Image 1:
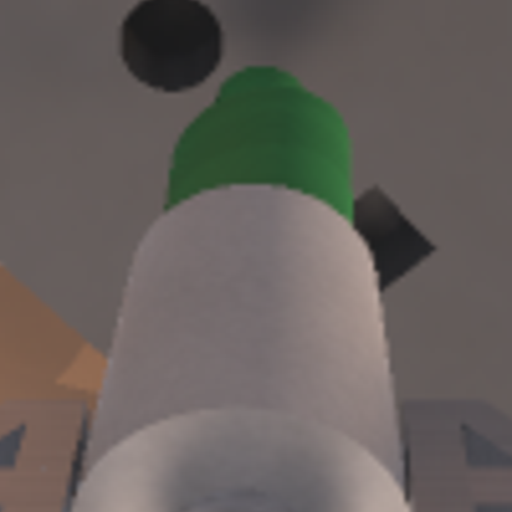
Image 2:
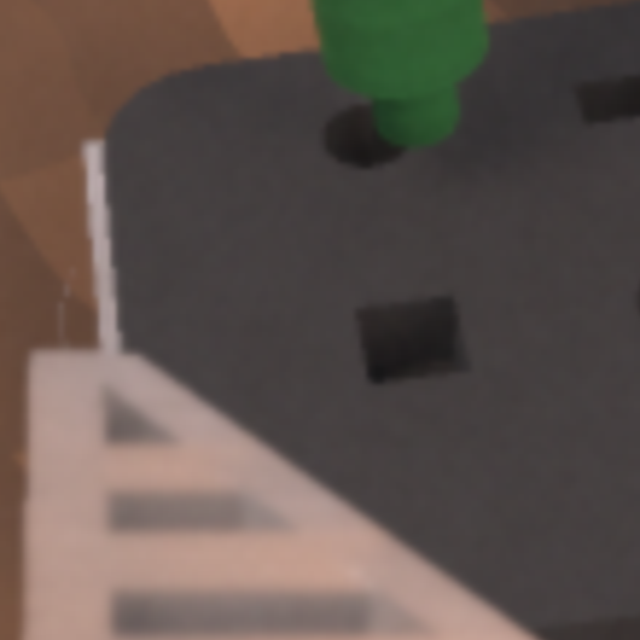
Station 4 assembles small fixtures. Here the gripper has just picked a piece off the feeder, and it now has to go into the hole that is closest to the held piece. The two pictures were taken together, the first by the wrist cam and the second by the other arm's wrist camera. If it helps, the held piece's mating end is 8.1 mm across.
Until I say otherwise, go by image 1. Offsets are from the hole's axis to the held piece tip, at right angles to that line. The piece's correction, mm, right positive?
-7.8 mm

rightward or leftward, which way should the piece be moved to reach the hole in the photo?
leftward

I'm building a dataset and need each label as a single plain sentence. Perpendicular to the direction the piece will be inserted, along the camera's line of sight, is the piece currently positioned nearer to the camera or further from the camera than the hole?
It is positioned further from the camera.

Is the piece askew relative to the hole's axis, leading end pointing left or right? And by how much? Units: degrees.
right, 3°

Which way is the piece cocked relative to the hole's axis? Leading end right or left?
right

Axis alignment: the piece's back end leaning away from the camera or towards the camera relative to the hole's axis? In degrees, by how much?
away, 5°

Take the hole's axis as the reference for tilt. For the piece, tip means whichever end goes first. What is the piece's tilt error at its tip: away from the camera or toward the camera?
The tip is off by 5° toward the camera.
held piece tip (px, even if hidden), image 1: (262, 106)
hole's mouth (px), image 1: (171, 43)
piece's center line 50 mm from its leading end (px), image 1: (243, 497)
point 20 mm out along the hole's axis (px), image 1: (166, 135)
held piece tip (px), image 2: (417, 118)
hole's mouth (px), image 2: (367, 135)
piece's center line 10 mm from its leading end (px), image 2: (404, 44)
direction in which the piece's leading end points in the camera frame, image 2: [0.24, 0.65, 0.72]
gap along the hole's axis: 8.3 mm
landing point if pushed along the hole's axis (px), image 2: (420, 178)
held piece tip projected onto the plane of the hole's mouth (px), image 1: (259, 69)

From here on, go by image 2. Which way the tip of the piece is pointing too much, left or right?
It points too much to the right.
